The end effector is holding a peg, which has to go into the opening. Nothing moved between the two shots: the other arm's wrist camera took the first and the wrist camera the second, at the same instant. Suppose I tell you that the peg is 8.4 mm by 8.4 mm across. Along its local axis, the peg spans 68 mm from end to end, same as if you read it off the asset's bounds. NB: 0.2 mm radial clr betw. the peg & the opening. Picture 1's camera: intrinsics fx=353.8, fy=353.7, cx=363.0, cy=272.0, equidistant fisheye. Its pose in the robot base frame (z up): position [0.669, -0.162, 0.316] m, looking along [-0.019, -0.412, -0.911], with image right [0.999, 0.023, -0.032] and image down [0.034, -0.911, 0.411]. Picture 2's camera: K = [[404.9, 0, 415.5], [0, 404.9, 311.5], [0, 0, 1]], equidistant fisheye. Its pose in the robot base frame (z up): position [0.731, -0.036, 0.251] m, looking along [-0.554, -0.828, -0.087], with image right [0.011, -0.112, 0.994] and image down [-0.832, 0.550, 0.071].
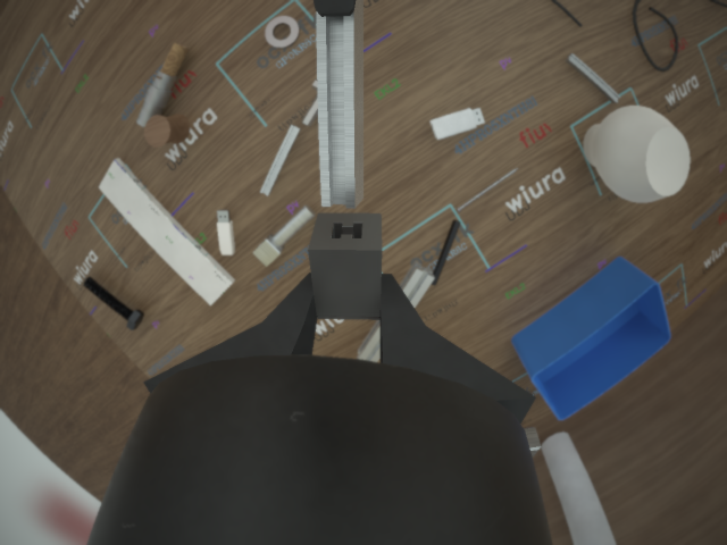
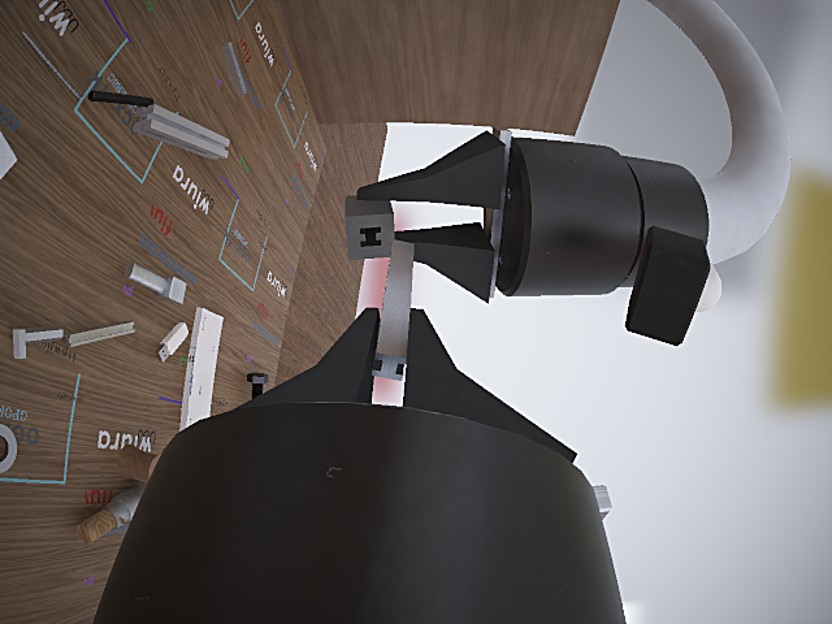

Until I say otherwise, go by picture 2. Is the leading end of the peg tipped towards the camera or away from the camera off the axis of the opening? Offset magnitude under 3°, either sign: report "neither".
neither
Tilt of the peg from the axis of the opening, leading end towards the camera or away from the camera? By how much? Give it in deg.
1° away
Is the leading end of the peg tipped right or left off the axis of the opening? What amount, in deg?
9° right
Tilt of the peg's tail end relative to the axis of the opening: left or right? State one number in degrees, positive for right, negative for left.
-9
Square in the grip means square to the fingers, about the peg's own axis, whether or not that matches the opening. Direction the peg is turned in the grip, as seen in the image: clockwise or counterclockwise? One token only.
clockwise
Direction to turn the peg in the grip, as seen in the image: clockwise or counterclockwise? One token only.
counterclockwise
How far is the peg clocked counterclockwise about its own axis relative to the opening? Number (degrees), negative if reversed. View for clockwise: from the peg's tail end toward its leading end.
-12
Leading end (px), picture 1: [343, 202]
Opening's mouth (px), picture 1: [347, 229]
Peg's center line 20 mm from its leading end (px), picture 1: [341, 122]
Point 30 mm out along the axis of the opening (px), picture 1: [343, 134]
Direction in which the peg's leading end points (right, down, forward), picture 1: [0.00, 0.87, 0.49]
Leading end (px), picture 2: [401, 250]
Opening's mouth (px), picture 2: [370, 237]
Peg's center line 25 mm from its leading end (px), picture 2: [398, 282]
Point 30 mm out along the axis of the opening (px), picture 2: [374, 270]
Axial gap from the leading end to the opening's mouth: 1.58 cm
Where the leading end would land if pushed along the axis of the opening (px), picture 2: [397, 234]
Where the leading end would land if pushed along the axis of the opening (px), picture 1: [345, 253]
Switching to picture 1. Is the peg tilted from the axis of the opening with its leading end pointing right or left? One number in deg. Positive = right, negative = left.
-1
